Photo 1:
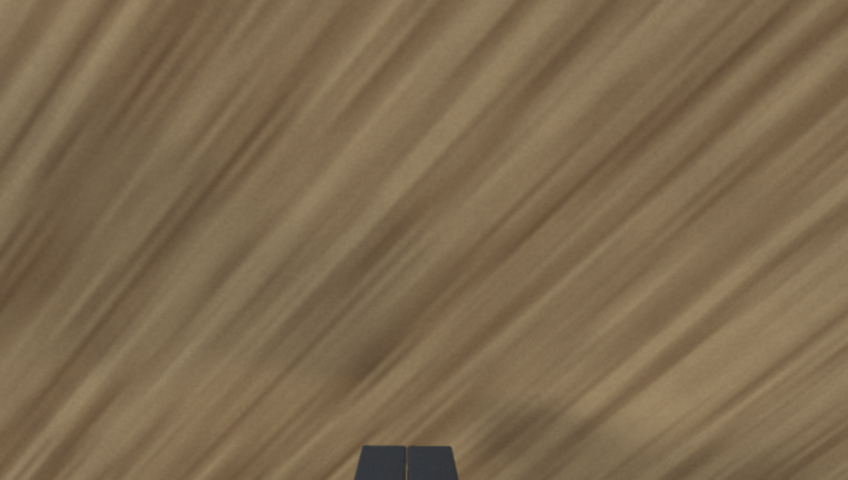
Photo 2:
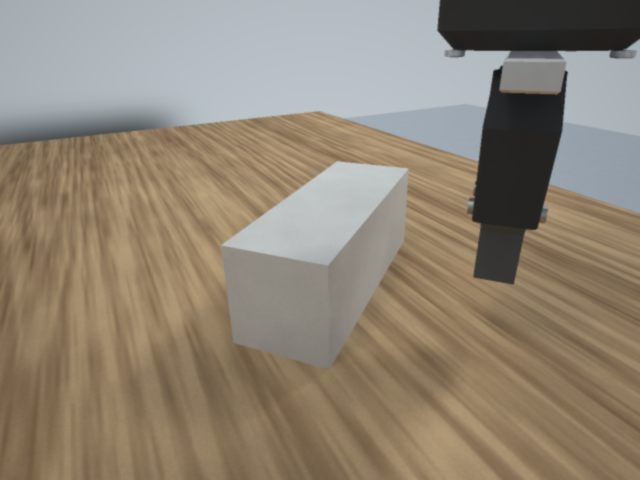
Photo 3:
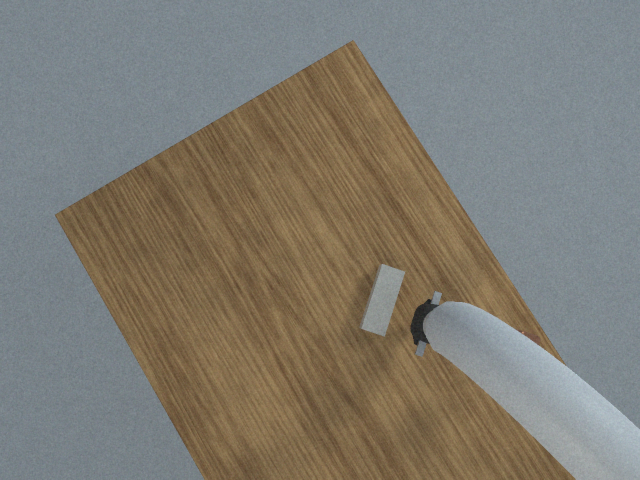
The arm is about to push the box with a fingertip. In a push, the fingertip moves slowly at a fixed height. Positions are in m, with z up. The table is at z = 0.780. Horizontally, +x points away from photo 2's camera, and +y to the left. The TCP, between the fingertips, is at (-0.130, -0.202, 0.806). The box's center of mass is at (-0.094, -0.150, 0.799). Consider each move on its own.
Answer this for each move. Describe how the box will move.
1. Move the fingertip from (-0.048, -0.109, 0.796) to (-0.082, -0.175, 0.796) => It slides, and turns clockwise by about 40° (seen from above).
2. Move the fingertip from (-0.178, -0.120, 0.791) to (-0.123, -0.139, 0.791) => It slides along with almost no turn.
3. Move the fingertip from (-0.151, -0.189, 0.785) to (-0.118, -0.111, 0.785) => It slides, and turns clockwise by about 50° (seen from above).
